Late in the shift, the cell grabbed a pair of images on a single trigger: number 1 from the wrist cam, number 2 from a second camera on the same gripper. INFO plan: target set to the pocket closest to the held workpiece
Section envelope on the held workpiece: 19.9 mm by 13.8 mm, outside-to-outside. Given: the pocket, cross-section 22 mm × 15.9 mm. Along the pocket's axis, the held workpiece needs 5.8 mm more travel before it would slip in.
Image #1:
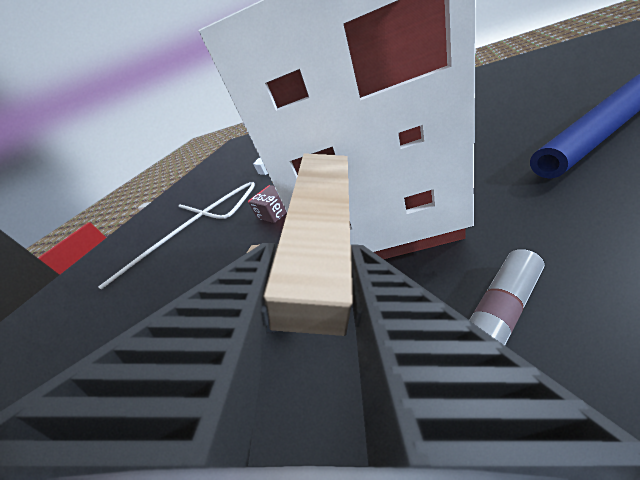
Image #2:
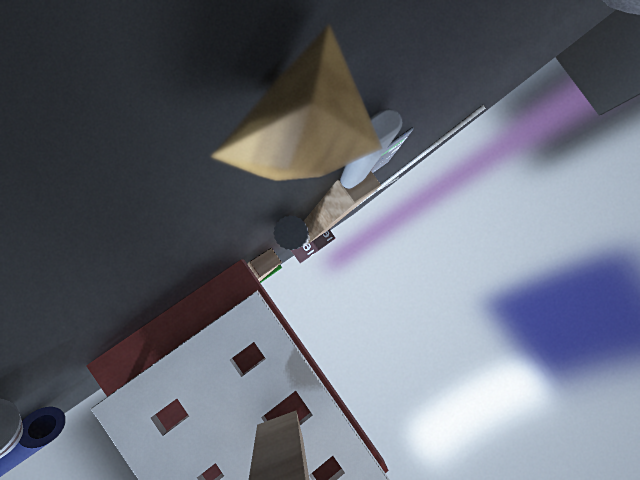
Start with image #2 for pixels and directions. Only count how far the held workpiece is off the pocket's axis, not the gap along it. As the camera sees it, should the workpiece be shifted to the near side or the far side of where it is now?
the near side

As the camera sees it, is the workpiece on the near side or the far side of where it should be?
the far side

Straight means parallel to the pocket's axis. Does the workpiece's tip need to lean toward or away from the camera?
It needs to lean toward the camera.

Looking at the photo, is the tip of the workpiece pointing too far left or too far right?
It's pointing too far left.

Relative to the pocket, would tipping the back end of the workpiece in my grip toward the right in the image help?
No

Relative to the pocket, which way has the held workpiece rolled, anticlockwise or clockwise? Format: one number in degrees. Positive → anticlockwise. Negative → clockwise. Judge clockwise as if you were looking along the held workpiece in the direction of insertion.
-20.7

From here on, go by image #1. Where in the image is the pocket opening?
[316, 168]

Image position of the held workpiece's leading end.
[325, 168]

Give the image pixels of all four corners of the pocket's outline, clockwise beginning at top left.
[289, 161], [332, 146], [342, 176], [301, 189]

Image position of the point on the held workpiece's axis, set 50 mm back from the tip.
[317, 235]

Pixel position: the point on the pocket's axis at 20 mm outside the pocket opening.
[316, 187]

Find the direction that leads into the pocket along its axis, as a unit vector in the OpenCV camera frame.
[-0.01, -0.61, 0.79]

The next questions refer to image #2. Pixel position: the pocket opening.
[287, 416]

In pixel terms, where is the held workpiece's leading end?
[280, 431]

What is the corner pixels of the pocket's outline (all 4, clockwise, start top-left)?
[260, 417], [295, 390], [313, 415], [278, 442]

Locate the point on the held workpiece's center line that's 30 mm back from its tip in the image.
[280, 471]

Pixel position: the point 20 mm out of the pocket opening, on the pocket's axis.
[285, 441]

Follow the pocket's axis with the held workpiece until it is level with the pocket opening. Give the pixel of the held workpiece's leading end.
[280, 424]

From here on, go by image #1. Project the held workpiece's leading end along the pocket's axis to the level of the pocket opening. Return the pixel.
[324, 163]
